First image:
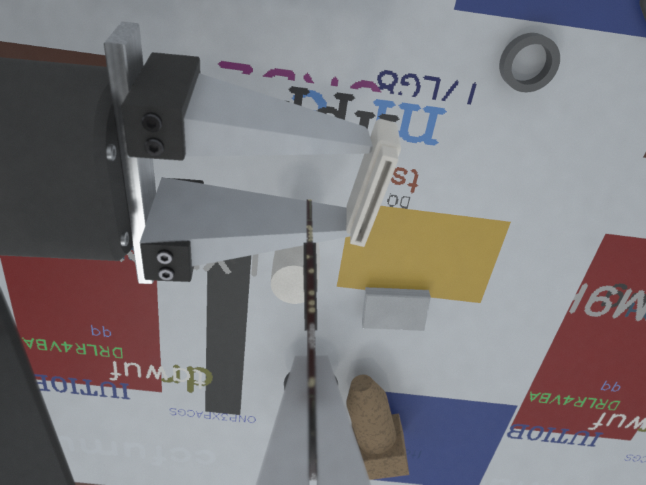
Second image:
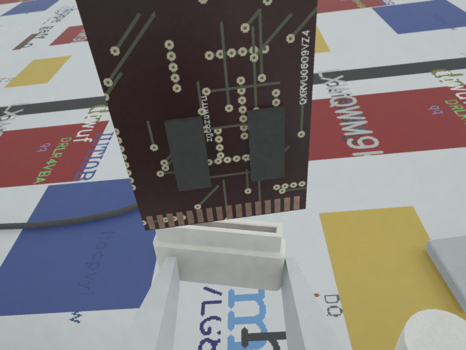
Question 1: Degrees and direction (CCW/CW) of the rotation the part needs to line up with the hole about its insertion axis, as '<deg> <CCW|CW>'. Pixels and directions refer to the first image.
14 CW
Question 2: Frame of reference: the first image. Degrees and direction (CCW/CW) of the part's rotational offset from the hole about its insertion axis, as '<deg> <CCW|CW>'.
14 CCW
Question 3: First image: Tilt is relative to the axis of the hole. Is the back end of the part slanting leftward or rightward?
It slants rightward.
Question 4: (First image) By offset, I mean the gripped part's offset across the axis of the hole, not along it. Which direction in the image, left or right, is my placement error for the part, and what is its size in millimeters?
Left, 20.2 mm
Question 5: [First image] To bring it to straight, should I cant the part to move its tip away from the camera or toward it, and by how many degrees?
Tip toward the camera, 3°
